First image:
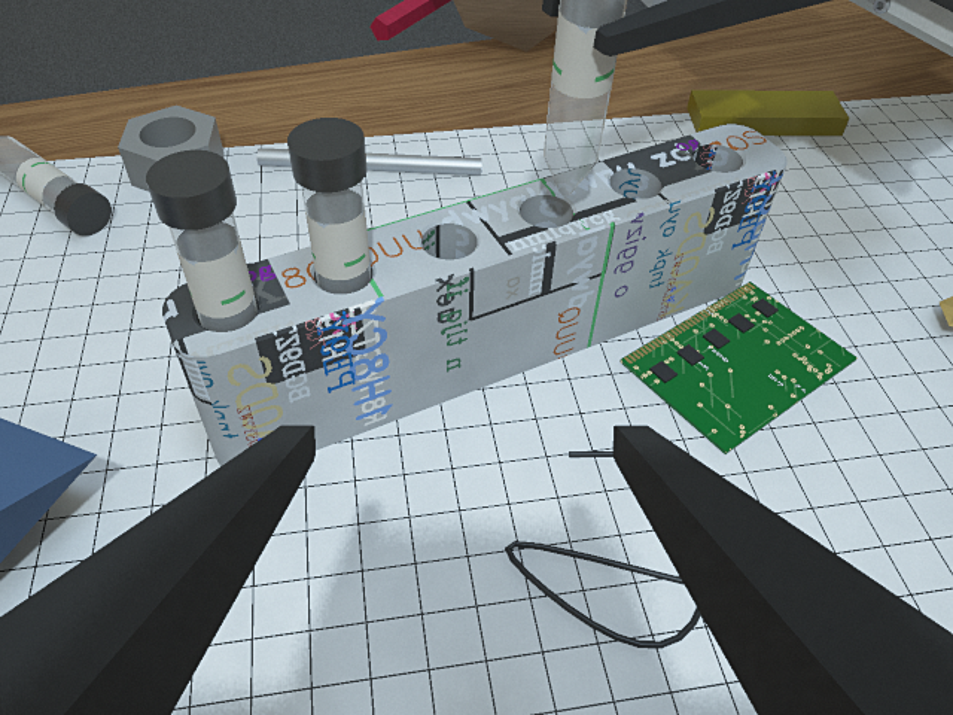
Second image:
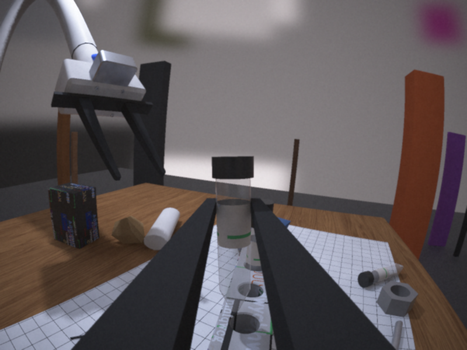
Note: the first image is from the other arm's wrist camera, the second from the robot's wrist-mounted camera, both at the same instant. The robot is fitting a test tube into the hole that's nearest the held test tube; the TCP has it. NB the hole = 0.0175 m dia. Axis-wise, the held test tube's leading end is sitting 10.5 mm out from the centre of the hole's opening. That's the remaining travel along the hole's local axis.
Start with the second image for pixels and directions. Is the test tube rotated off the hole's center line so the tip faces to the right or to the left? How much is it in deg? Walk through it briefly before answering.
Tip at [235, 309]
50 mm back along its center line: [233, 224]
If it were straight, that would be at [243, 226]
The difference has a component of 10.2 px to the left
At about 2.13 px/mm, that's 10.2 / 2.13 = 4.8 mm
Its rear end leans asin(4.8 / 50) = 6° that way, so its tip points to the right
=> Right, 6 deg

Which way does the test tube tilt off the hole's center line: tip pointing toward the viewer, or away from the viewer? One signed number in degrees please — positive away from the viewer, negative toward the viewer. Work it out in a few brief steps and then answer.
Tip at [235, 309]
50 mm back along its center line: [233, 224]
If it were straight, that would be at [243, 226]
The difference has a component of 2.6 px away from the viewer
At about 0.76 px/mm, that's 2.6 / 0.76 = 3.4 mm
Its rear end leans asin(3.4 / 50) = 4° that way, so its tip points toward the viewer
=> -4

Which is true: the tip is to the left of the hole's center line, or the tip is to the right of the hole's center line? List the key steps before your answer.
Tip at [235, 309], hole at [244, 322]
Gap along the axis ≈ 10.5 mm
Pushed straight in, it lands at [233, 323]
Its miss has a component of 11.0 px to the left
Scale that way ≈ 1.77 px/mm
Offset = 11.0 / 1.77 = 6.2 mm
=> Left

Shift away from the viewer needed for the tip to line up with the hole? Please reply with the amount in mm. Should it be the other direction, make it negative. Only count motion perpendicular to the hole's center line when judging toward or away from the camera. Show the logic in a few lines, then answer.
The second image: tip at [235, 309], hole at [244, 322]
The first image: tip at [565, 191], hole at [546, 209]
Let g be the gap along the axis, d the offset away from the second image's camera, and s the offset to the right in the second image
s ≈ -6.2 mm
In the second image it looks 6.4 mm out along the axis: 0.73 g + 0.68 d + 0.02 s = 6.4
In the first image it looks 6.0 mm out along the axis: 0.79 g - 0.37 d + 0.48 s = 6.0
Solving: g = 10.6 mm, d = -1.7 mm
=> +1.7

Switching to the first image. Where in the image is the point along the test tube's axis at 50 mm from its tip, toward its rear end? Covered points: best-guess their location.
[586, 48]

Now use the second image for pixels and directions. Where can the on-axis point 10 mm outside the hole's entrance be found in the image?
[246, 309]

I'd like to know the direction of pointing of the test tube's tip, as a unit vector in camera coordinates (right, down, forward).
[0.02, 1.00, 0.08]

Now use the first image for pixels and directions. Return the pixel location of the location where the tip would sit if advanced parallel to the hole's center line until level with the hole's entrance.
[561, 218]

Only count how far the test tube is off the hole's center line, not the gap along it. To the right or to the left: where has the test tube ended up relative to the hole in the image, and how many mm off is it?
To the right, 5.2 mm

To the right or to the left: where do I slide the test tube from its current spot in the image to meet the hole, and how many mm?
To the left, 5.2 mm
